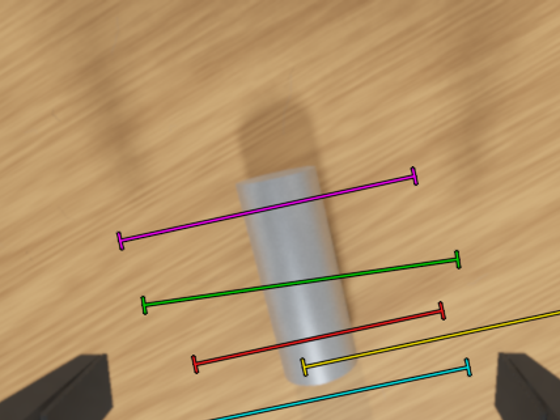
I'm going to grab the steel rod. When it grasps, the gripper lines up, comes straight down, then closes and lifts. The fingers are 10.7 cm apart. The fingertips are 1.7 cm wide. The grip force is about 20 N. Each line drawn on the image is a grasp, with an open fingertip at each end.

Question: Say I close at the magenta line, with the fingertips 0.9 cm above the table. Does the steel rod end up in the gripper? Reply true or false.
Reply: true
